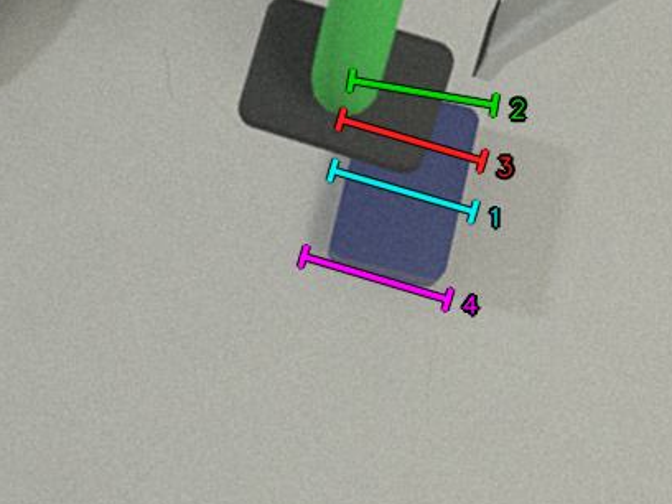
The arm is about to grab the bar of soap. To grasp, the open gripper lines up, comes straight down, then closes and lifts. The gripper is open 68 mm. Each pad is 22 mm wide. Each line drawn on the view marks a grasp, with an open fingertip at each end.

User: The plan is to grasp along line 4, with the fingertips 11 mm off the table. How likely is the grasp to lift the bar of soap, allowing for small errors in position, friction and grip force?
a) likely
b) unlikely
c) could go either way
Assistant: a
